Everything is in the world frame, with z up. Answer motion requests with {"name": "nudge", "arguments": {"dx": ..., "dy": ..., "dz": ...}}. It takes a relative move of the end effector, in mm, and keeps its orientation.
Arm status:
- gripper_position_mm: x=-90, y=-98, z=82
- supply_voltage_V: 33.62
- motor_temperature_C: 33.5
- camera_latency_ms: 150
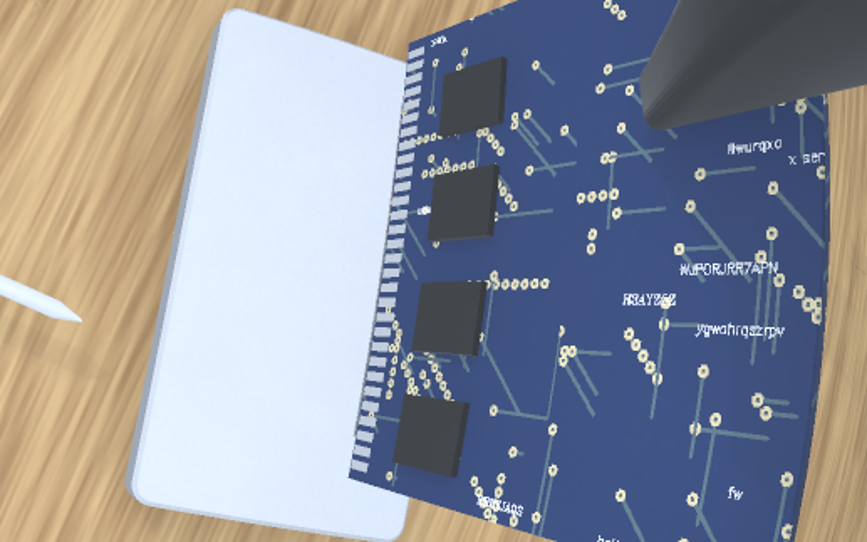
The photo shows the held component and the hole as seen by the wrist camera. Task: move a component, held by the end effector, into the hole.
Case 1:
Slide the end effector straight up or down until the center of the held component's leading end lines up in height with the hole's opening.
{"name": "nudge", "arguments": {"dx": 0, "dy": 0, "dz": -31}}

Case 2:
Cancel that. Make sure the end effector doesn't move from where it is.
{"name": "nudge", "arguments": {"dx": 0, "dy": 0, "dz": 0}}
